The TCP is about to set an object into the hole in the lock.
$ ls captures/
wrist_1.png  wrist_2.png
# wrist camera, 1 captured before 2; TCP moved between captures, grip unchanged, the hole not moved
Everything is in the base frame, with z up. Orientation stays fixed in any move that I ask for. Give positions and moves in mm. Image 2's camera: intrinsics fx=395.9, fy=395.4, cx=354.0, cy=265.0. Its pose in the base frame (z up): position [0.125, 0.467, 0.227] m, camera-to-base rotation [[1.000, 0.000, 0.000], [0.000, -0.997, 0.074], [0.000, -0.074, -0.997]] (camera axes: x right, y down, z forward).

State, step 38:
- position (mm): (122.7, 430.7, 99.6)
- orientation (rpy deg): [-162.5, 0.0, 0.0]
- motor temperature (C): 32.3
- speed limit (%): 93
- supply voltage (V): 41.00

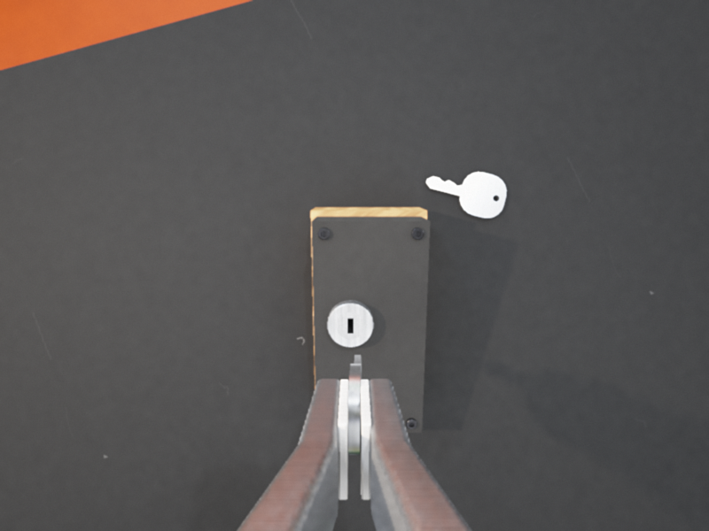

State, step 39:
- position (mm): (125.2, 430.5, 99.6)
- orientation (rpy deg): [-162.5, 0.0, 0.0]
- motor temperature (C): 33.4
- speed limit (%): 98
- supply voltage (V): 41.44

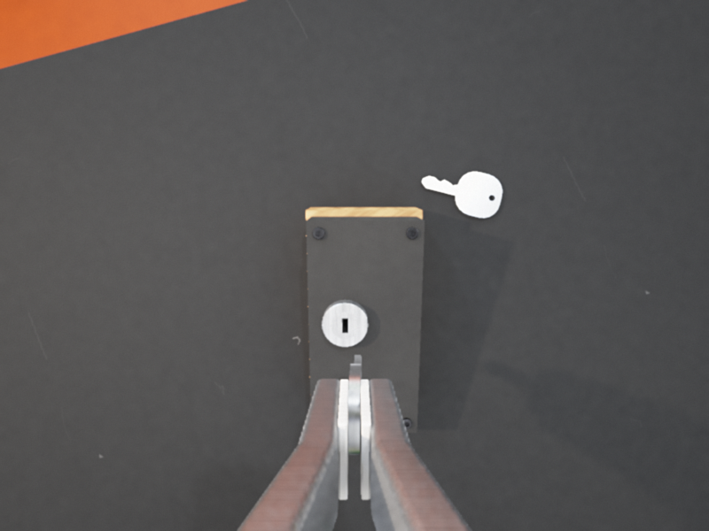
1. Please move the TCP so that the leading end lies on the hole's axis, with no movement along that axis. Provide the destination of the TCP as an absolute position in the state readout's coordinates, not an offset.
(119.5, 436.4, 101.3)
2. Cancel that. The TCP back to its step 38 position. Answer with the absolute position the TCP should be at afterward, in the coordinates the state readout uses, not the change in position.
(122.7, 430.7, 99.6)
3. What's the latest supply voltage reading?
41.44 V
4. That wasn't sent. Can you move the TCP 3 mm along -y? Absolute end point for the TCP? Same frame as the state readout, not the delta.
(125.2, 427.5, 99.6)
